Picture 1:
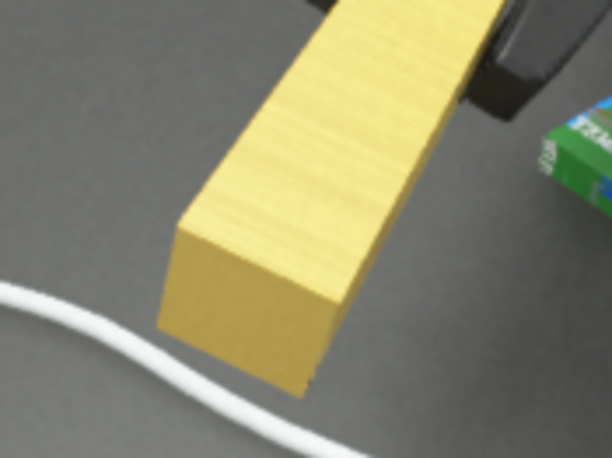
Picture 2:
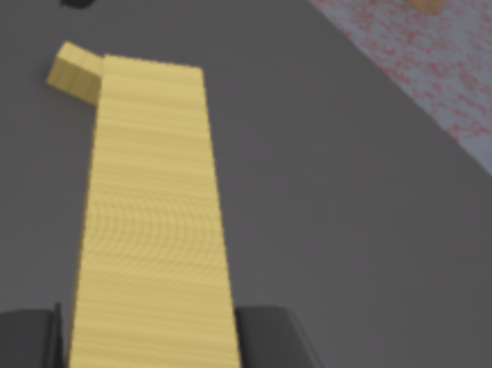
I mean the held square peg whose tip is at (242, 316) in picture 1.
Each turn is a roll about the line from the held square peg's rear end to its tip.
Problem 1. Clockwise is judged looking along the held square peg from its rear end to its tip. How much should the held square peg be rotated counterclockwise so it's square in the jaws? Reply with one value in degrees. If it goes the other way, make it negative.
9
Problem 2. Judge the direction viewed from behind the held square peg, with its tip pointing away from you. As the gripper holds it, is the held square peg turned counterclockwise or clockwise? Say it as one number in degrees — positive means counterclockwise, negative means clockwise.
-9
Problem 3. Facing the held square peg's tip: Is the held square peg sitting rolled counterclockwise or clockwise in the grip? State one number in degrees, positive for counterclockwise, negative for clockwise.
9
